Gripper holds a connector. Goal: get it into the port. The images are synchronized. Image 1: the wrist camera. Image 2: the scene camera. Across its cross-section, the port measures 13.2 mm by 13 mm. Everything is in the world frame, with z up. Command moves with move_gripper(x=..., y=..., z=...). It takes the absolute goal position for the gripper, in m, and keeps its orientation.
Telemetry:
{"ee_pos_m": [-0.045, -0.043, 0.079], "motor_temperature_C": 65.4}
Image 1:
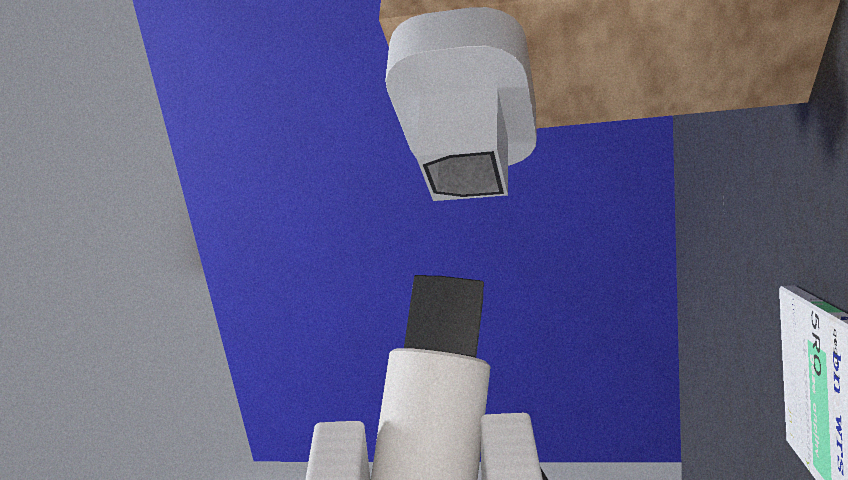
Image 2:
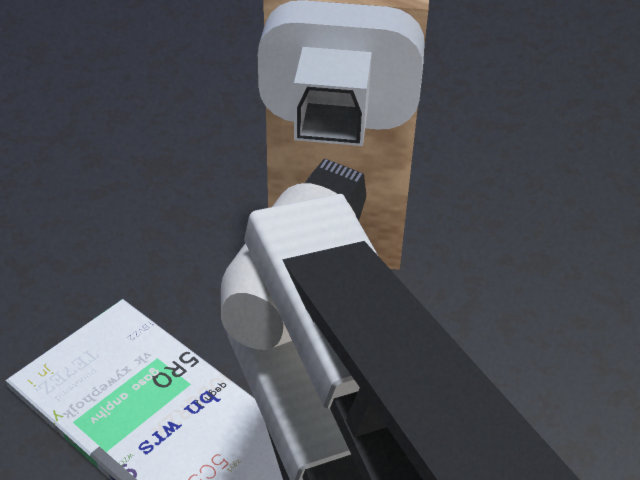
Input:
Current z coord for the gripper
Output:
0.079
